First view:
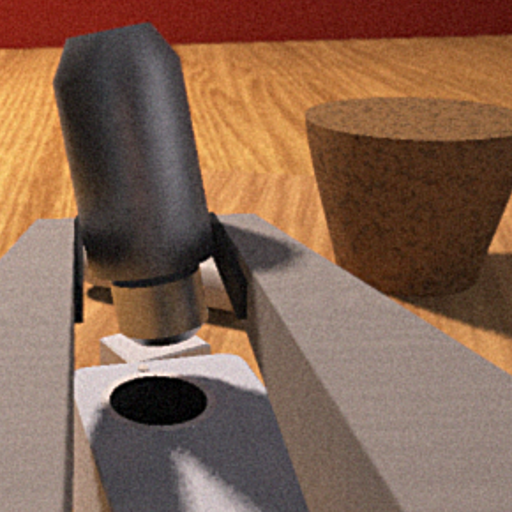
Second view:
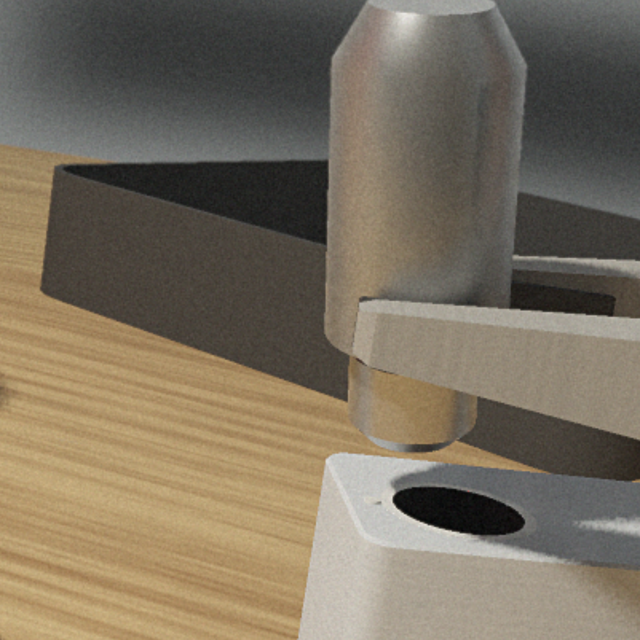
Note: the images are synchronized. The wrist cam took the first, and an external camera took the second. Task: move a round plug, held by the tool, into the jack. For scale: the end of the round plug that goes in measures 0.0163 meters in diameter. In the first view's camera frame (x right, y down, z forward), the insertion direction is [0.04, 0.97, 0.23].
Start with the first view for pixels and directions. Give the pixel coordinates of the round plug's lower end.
(166, 334)

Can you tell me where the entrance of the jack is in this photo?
(158, 399)

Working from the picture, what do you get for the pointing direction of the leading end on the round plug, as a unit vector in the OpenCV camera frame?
[0.19, 0.98, 0.11]

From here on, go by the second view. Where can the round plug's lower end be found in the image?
(410, 433)

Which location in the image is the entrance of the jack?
(458, 510)

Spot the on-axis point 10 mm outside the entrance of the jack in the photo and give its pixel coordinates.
(471, 436)

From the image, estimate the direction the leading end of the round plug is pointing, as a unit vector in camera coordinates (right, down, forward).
[-0.01, 0.93, 0.36]

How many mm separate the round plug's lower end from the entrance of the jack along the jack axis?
9 mm

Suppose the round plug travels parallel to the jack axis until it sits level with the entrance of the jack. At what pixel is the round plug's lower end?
(400, 496)

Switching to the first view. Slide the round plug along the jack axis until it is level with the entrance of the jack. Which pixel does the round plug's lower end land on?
(166, 378)

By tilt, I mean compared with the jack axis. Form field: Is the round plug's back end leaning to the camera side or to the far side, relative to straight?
The back end leans 6° to the far side.

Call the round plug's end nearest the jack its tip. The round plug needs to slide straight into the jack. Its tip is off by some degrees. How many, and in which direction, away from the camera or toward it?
6 degrees, toward the camera.

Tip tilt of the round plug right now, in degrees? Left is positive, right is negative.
-10°

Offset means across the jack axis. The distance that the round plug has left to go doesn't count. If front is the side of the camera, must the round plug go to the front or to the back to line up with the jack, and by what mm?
To the front, 8 mm.

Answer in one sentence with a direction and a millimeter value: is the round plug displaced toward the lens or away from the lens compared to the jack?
It is displaced 8 mm away from the lens.
